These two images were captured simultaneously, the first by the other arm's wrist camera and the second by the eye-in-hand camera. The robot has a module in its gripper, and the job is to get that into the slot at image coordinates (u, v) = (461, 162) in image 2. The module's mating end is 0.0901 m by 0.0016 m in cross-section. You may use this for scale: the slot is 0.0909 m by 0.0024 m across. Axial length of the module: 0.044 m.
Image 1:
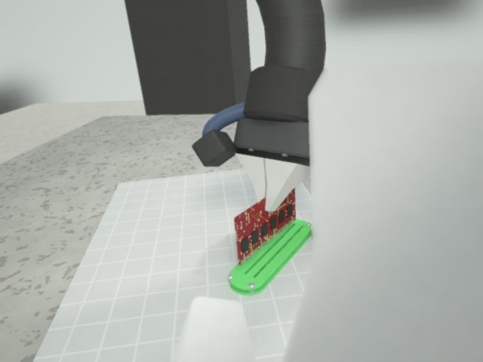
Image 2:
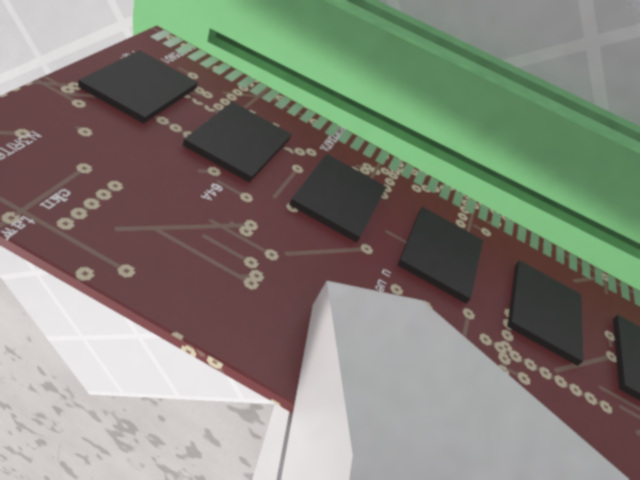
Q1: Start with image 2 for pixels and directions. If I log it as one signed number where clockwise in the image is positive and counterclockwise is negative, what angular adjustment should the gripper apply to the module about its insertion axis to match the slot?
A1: -3°

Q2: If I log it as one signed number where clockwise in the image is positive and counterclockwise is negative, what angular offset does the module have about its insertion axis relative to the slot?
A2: 3°

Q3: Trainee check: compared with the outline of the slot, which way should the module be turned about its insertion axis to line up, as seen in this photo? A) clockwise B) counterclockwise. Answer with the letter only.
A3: B

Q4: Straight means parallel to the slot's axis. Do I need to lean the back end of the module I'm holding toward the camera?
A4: No.

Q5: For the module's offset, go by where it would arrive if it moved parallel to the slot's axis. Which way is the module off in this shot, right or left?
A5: It's off to the left.

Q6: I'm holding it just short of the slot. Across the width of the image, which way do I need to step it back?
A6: To the right.

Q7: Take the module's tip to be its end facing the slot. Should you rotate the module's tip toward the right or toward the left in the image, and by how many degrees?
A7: Toward the right, 2°

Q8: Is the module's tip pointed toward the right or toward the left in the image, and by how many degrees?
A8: Toward the left, 2°

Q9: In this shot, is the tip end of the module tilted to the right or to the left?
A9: It's tilted to the left.
